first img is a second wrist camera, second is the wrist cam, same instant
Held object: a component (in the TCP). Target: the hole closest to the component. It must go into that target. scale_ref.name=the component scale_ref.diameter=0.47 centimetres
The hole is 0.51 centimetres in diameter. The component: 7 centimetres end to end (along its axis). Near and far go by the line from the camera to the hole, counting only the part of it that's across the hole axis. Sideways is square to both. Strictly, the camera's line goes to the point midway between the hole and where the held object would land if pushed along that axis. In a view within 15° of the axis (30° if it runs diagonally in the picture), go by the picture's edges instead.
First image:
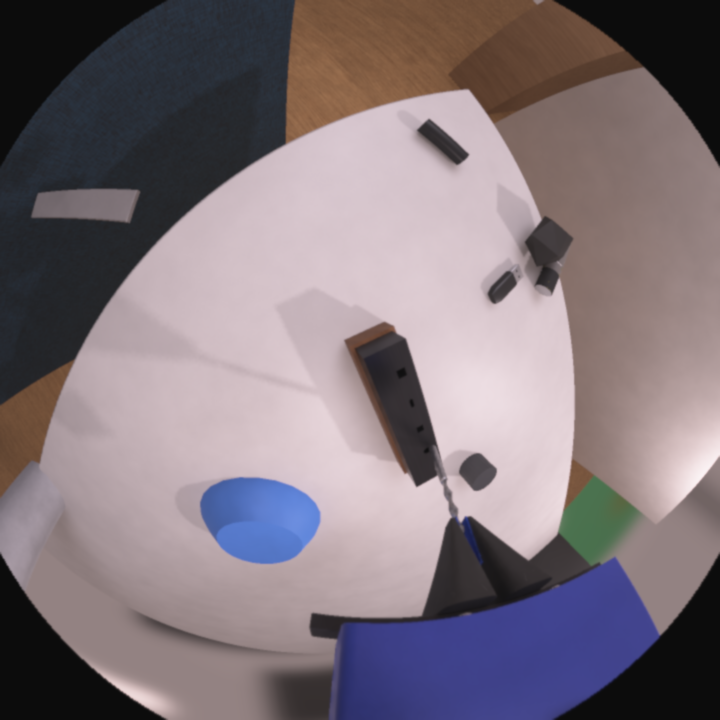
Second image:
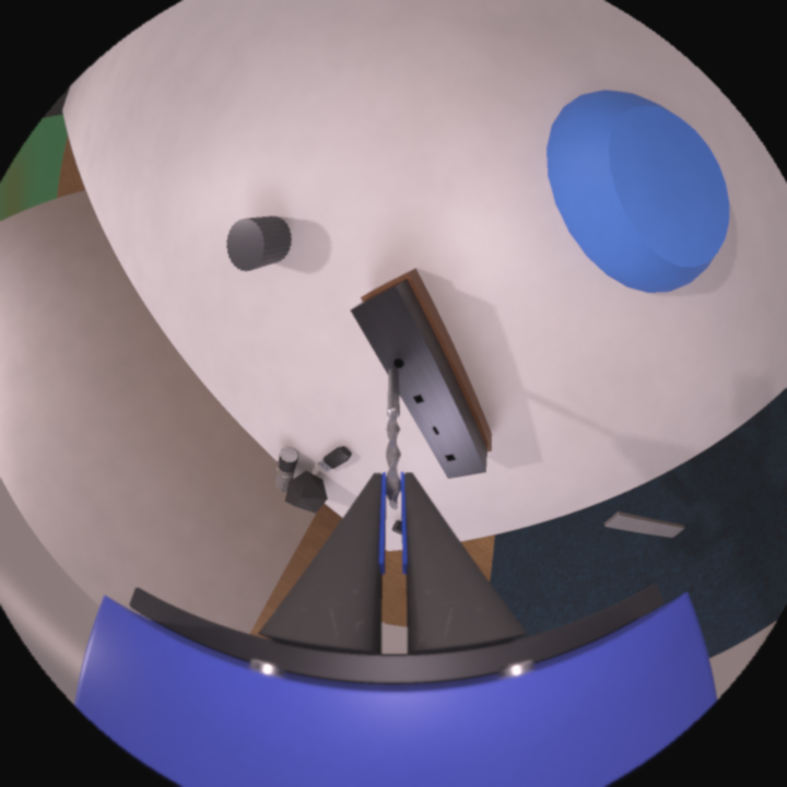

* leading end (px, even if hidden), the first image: (432, 447)
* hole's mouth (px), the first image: (427, 450)
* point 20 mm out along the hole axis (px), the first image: (442, 469)
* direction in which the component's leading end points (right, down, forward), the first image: [0.03, -0.30, 0.95]
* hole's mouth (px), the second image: (398, 363)
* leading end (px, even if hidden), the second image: (393, 372)
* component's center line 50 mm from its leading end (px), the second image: (393, 451)
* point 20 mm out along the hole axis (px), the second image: (385, 386)
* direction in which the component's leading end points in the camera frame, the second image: [0.00, -0.55, 0.84]
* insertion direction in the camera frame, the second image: [0.28, -0.54, 0.79]
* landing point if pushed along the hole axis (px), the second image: (394, 369)
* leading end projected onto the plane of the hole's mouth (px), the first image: (430, 445)

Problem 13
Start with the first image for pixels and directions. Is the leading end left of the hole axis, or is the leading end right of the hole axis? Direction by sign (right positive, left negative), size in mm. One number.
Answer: 4

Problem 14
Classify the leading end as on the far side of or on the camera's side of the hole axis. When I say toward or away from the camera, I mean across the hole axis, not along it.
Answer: camera's side

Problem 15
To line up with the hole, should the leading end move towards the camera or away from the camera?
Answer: away

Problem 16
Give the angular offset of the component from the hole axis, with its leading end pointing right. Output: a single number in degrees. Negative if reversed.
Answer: 12.6

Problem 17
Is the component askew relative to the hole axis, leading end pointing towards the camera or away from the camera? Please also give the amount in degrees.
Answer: away, 10.9 degrees

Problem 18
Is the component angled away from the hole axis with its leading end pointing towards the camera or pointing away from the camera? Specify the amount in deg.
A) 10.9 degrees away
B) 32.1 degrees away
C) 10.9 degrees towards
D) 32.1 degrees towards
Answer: A

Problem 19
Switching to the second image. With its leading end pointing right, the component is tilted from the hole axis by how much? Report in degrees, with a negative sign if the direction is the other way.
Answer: -14.3

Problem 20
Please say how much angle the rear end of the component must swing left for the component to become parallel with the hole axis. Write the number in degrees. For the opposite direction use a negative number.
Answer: 14.3
